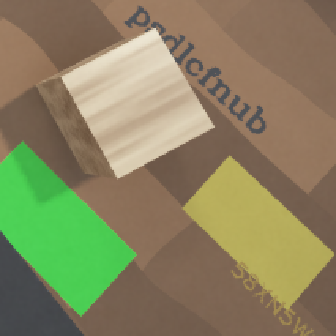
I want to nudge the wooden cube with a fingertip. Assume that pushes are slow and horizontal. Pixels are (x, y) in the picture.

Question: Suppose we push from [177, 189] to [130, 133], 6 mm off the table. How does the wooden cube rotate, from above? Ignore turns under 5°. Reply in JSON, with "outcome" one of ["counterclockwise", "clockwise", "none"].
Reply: {"outcome": "none"}
